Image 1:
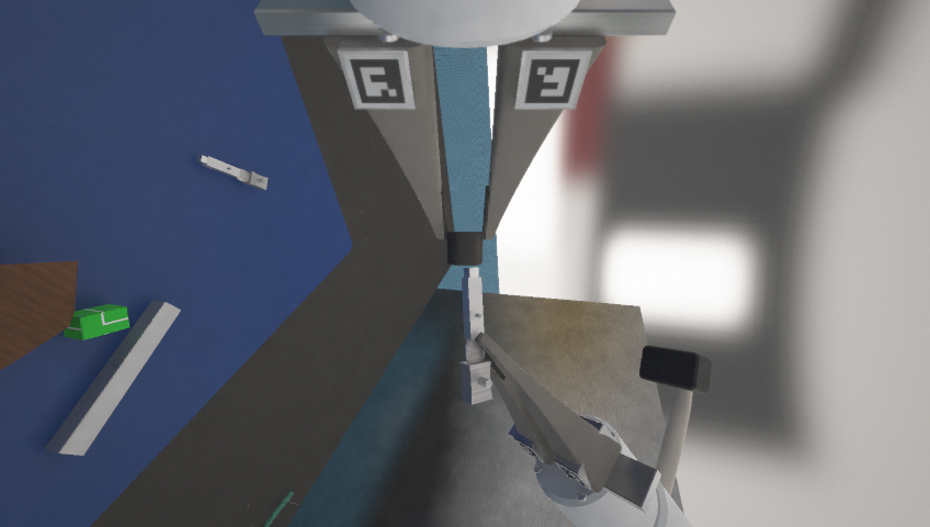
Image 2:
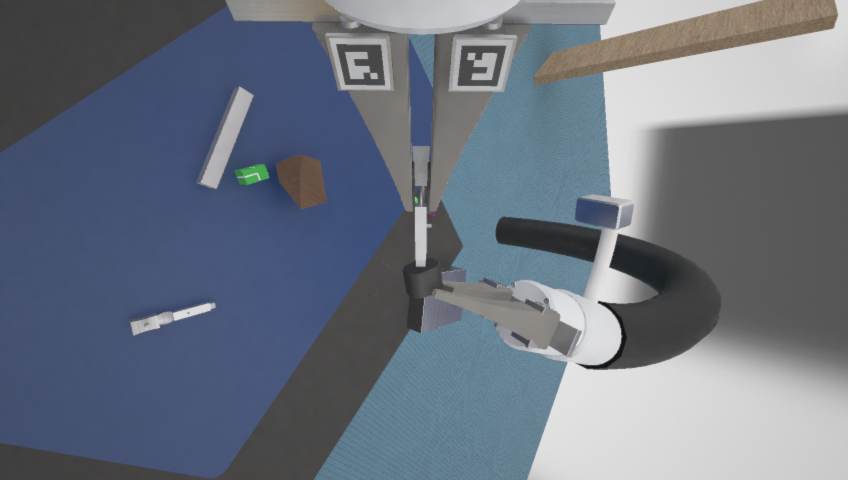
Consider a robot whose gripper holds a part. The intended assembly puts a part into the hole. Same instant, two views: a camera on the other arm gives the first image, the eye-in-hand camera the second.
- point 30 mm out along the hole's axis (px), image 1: (464, 321)
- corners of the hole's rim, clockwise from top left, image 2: (414, 265), (423, 261), (428, 265), (419, 268)
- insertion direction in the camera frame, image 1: [0.00, -0.99, -0.10]
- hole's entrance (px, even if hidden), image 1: (464, 263)
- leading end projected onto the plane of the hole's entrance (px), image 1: (470, 262)
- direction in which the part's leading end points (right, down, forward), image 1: [-0.05, -1.00, 0.03]
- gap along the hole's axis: 2.5 mm
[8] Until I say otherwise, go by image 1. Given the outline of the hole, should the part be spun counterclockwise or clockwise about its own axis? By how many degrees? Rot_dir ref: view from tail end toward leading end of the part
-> Unclear from this view: probably between 17 deg counterclockwise and 46 deg counterclockwise. I'd look again from closer, or from another side.
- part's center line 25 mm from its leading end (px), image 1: (473, 316)
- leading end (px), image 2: (420, 264)
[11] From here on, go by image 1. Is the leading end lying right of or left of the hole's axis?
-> right
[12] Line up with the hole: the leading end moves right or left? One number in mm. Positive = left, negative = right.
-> +3.4
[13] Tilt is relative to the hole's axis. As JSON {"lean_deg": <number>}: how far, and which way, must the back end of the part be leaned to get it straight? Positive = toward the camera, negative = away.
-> {"lean_deg": -7}
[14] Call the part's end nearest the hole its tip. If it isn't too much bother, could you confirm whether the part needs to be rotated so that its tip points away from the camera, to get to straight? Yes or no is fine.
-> No
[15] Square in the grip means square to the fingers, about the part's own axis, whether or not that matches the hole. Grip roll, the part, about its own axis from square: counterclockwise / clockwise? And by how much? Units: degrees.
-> Unclear from this view: probably between 22 deg clockwise and 6 deg counterclockwise. I'd look again from closer, or from another side.
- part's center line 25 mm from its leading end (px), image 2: (420, 224)
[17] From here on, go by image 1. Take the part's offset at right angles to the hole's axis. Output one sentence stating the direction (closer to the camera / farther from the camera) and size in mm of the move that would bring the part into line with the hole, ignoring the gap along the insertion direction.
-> Move it 2.4 mm closer to the camera.
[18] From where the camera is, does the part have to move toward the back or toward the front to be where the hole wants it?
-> front
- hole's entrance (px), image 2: (421, 265)
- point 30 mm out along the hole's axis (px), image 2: (414, 218)
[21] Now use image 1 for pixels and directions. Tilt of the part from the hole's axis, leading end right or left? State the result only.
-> left
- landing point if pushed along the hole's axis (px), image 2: (421, 268)
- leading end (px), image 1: (470, 267)
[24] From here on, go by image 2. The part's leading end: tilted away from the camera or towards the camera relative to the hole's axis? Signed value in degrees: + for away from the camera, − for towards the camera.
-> -1
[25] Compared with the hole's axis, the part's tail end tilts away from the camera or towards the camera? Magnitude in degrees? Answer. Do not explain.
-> 1 deg away
